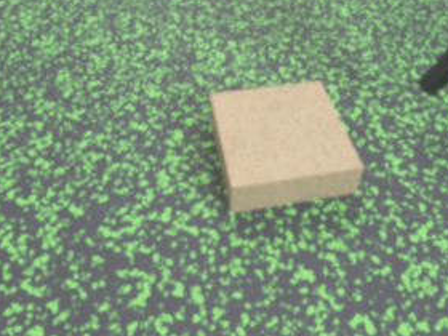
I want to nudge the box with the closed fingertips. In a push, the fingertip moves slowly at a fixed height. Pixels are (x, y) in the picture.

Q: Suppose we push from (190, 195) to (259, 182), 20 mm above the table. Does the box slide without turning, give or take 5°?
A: No.
